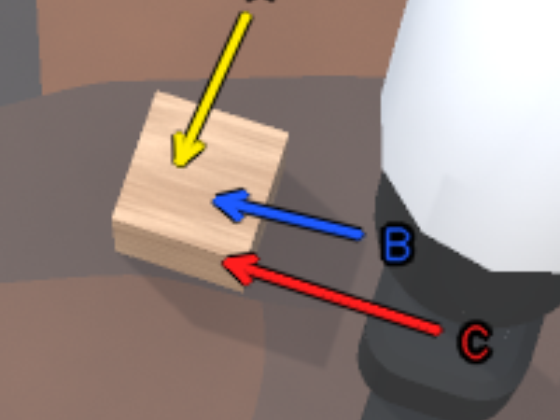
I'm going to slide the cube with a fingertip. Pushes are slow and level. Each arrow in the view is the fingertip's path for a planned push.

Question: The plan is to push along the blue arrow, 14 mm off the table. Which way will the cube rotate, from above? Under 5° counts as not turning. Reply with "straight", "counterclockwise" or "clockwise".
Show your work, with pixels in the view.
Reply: The push goes from (358, 234) to (219, 200).
In the view, it goes mostly left.
The center of mass is at (200, 193).
The push's line passes through the center of mass.
Pushing left, through the center of mass, slides it with almost no turn.
Answer: straight
